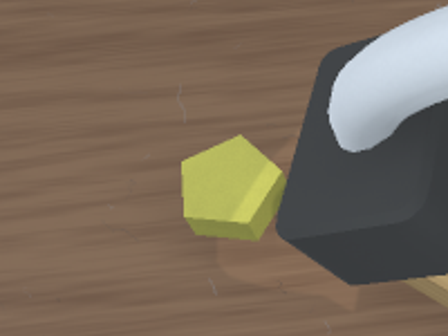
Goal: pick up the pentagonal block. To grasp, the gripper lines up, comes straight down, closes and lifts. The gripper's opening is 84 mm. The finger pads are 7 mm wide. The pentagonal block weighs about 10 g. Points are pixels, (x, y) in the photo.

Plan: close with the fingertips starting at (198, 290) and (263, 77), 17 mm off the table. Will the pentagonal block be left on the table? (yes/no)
yes
